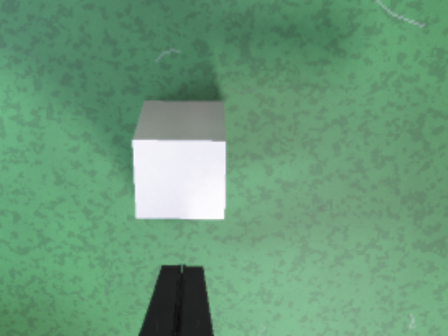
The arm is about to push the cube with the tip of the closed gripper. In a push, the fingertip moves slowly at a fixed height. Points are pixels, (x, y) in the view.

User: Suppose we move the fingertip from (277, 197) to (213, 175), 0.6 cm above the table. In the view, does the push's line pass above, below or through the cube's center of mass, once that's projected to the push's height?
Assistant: Below it

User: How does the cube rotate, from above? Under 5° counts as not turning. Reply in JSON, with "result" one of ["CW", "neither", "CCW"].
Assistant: {"result": "CW"}
